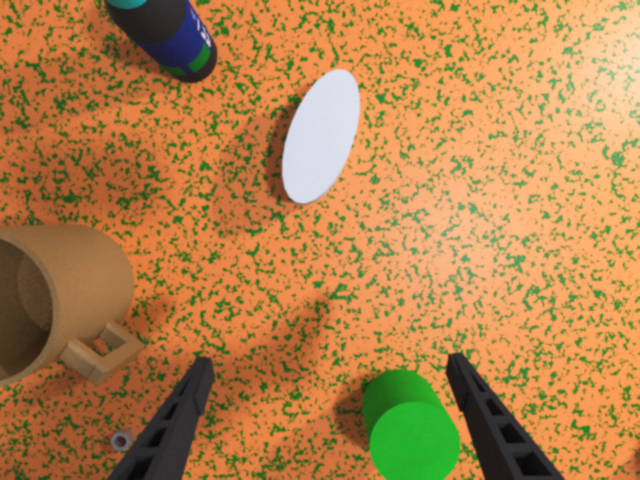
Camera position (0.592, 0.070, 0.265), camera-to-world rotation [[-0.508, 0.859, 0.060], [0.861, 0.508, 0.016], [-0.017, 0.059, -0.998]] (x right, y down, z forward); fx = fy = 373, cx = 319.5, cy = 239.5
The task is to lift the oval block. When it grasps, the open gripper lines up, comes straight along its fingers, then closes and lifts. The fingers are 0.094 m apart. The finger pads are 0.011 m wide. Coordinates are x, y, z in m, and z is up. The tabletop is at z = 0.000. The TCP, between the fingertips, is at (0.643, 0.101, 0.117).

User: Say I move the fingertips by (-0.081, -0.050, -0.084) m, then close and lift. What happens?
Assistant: It slips out of the fingers as they lift.

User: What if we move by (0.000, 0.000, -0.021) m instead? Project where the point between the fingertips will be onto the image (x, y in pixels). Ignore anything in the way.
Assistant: (329, 346)

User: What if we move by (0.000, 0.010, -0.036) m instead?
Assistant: (345, 346)

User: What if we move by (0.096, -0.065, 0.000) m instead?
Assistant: (78, 478)

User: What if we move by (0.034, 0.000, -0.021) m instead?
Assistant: (291, 407)
